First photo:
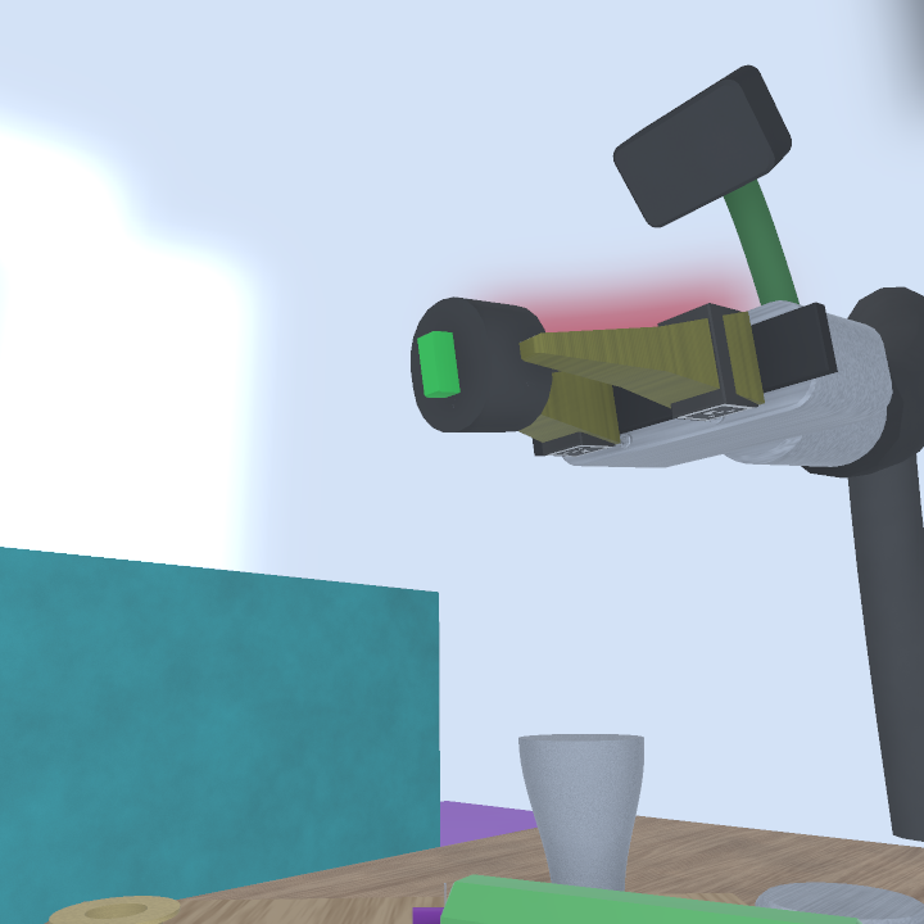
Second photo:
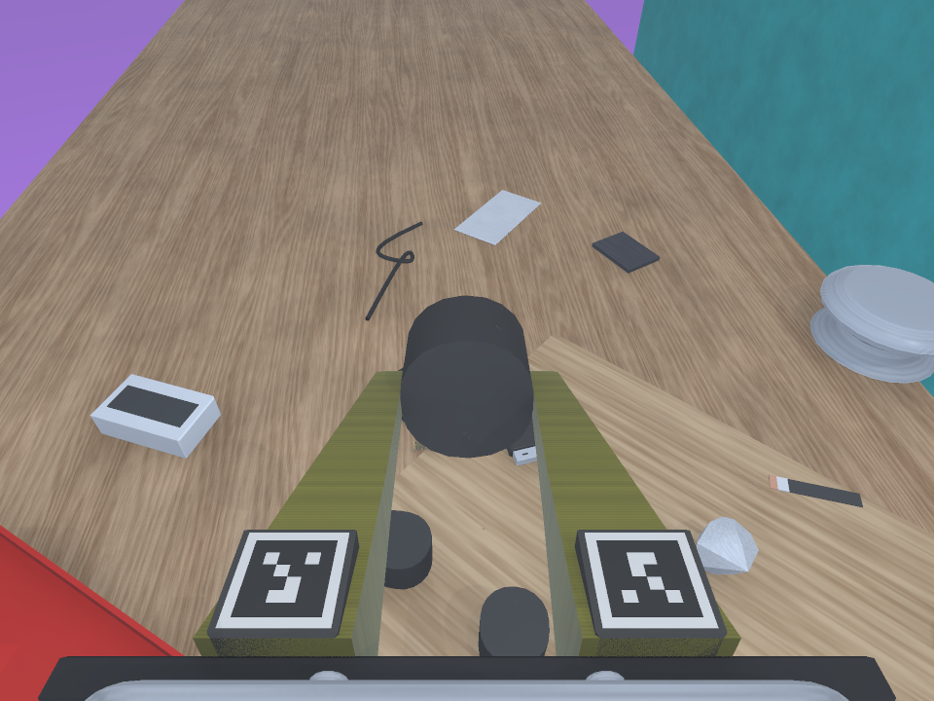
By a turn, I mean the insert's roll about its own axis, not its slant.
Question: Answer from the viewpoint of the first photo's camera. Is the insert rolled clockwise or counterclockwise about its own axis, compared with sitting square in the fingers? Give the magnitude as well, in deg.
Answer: Clockwise, 2.3°

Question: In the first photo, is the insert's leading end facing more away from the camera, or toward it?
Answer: Toward
